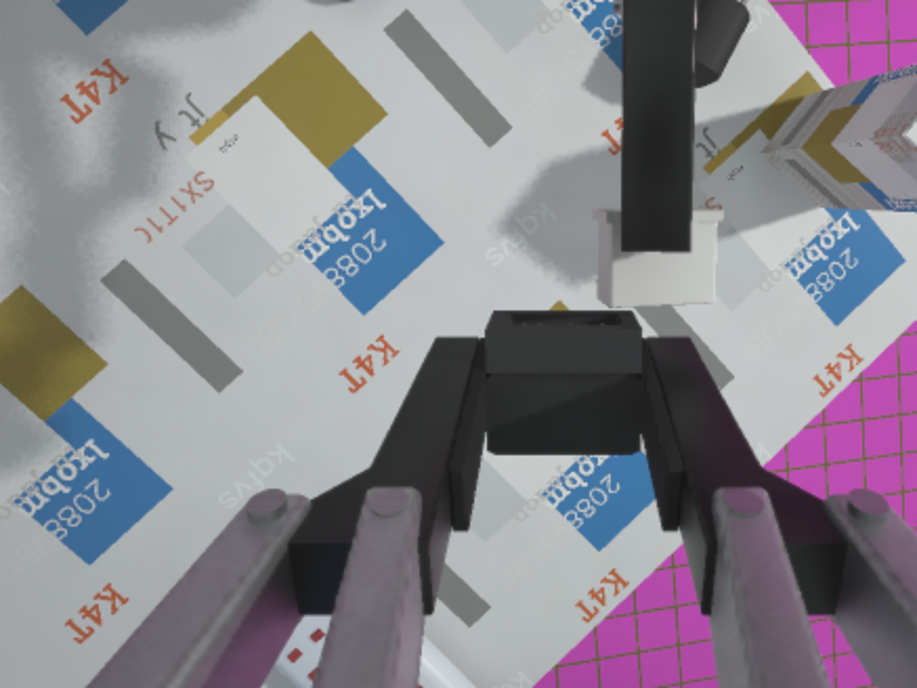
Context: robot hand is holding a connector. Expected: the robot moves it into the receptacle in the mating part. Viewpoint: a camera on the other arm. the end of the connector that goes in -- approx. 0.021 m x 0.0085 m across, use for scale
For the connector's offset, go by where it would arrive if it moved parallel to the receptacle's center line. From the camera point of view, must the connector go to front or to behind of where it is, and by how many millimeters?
To front, 2.6 mm
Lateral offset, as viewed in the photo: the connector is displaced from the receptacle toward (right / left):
Right
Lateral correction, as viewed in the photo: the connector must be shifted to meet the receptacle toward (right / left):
Left
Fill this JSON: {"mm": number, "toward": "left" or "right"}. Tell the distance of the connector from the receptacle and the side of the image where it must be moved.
{"mm": 17.4, "toward": "left"}
